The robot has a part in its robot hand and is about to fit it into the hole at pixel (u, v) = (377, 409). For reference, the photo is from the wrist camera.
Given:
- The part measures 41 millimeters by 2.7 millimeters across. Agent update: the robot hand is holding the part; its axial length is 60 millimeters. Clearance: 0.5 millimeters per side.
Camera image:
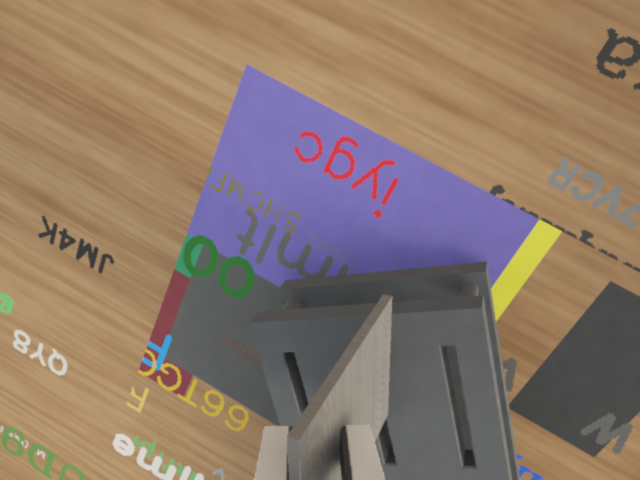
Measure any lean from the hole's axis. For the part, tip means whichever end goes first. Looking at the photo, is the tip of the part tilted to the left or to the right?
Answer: To the right.
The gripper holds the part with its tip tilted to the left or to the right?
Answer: The tip is tilted to the right.
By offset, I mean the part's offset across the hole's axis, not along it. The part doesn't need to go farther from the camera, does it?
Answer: Yes, it does.
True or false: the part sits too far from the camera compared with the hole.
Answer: False
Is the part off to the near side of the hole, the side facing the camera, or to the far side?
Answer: near
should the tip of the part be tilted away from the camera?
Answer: yes
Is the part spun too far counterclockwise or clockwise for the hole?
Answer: Clockwise
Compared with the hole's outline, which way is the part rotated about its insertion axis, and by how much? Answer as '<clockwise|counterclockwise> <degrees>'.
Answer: clockwise 13
